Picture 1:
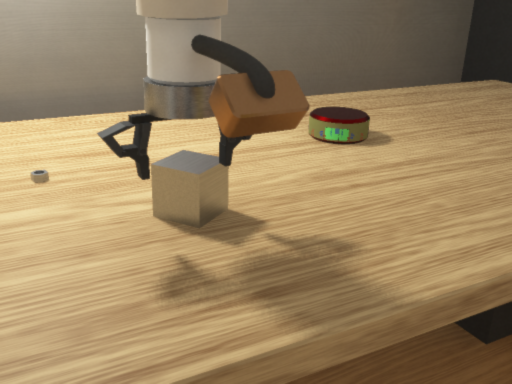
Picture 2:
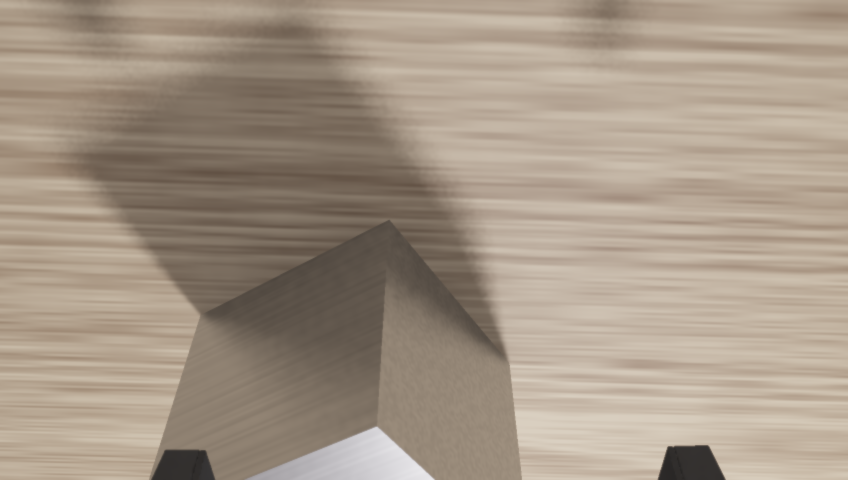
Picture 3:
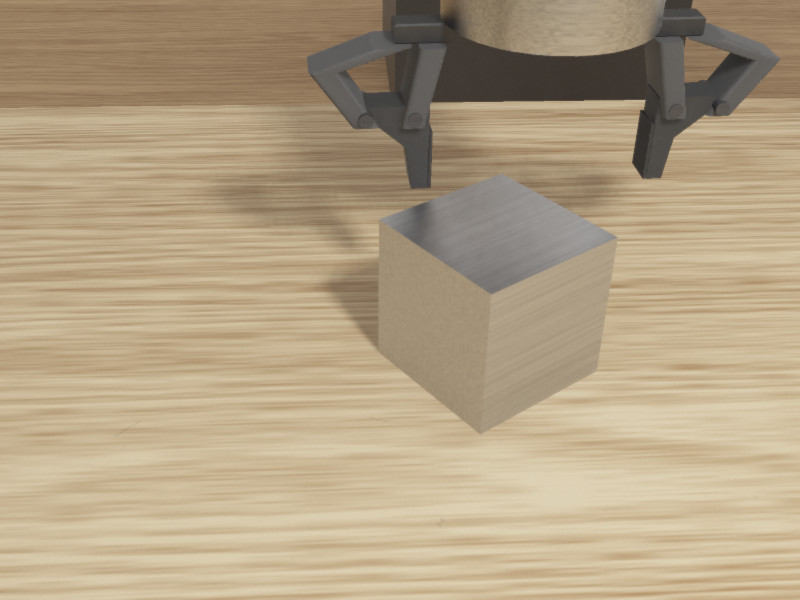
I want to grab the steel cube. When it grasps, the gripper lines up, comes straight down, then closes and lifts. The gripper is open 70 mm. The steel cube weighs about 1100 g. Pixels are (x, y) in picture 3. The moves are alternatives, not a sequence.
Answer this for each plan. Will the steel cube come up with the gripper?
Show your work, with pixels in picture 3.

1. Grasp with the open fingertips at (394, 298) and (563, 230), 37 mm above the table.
Way in: clear.
The fingers overlap it by 15 mm from their tips.
Width at the pads: 51 mm
Once gripped, the pads press on it head-on.
Weight: about 1100 g
Center of mass: (491, 297), 5 mm horizontally from the middle of where it's gripped
The pads can hold that.
Answer: Yes

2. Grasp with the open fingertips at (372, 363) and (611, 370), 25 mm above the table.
Way in: clear.
The fingers overlap it by 27 mm from their tips.
They meet a corner or a slope.
That's too steep for friction to hold.
Answer: No

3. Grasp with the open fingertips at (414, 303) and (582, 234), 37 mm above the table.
Way in: clear.
The fingers overlap it by 15 mm from their tips.
Width at the pads: 51 mm
Once gripped, the pads press on it head-on.
Weight: about 1100 g
Center of mass: (491, 297), 1 mm horizontally from the middle of where it's gripped
The pads can hold that.
Answer: Yes

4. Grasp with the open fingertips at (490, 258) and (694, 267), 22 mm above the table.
Way in: a finger hits the steel cube at (495, 176).
Answer: No

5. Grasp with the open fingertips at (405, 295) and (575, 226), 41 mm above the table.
Way in: clear.
The fingers overlap it by 11 mm from their tips.
Width at the pads: 51 mm
Once gripped, the pads press on it head-on.
Weight: about 1100 g
Center of mass: (491, 297), 1 mm horizontally from the middle of where it's gripped
The pads can hold that.
Answer: Yes
